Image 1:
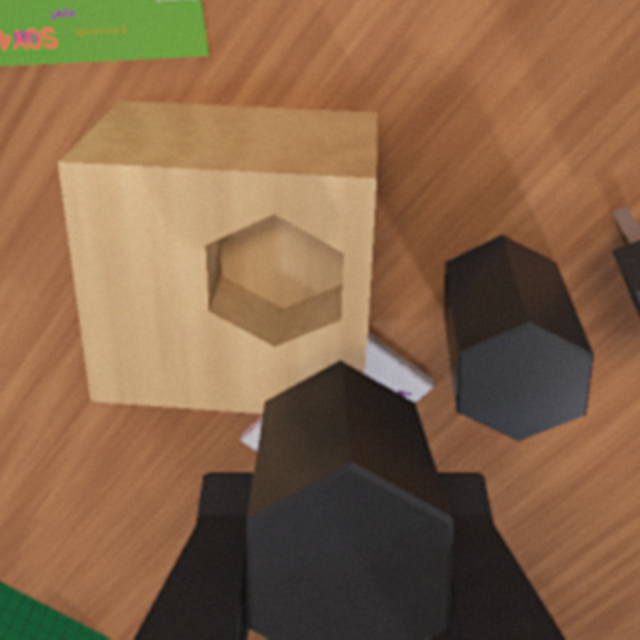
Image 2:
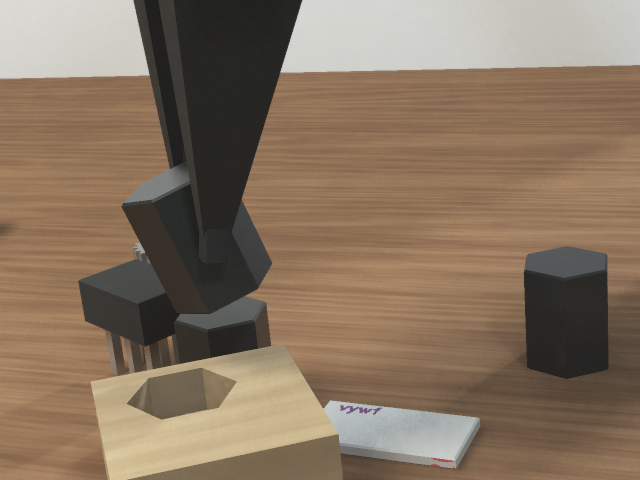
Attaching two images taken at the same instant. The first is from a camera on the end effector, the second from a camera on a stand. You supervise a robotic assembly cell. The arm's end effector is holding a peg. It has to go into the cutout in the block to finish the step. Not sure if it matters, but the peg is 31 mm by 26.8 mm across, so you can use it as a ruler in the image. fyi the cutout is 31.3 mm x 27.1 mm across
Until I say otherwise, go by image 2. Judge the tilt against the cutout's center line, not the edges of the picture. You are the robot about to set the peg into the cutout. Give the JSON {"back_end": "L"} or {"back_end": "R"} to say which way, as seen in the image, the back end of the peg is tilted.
{"back_end": "L"}
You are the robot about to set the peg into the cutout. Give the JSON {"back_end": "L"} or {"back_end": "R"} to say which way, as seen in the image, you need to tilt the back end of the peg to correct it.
{"back_end": "R"}
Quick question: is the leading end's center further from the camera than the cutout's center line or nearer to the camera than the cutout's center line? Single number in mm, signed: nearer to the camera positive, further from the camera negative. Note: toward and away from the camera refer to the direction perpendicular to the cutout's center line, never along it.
-16.6
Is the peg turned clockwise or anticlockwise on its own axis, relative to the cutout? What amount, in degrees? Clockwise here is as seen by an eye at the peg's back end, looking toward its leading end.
anticlockwise, 1°
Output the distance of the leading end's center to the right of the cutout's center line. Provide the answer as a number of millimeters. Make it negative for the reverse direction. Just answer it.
16.1
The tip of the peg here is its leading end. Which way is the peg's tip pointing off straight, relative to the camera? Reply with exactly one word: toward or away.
toward
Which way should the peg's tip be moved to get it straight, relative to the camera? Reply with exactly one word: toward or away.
away
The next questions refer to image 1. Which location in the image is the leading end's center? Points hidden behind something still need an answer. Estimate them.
[339, 441]
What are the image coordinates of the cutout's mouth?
[274, 283]
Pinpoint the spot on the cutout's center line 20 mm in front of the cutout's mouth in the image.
[258, 347]
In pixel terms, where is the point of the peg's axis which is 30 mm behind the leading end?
[347, 546]
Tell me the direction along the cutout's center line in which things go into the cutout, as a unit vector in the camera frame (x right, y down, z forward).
[0.08, -0.40, 0.91]
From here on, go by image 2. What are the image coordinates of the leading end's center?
[225, 289]
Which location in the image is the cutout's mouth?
[182, 392]
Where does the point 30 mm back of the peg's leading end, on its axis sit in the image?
[180, 198]
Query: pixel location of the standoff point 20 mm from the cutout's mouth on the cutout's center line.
[172, 327]
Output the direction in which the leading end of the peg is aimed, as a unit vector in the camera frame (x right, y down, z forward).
[0.40, 0.86, 0.30]
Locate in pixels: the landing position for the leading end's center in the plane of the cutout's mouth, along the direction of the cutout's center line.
[234, 359]
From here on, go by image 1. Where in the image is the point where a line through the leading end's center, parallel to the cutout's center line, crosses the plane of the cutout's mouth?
[344, 360]
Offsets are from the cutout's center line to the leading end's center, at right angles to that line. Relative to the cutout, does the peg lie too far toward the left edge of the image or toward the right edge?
It lies too far toward the right edge.
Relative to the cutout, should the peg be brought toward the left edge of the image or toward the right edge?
It should be brought toward the left edge.
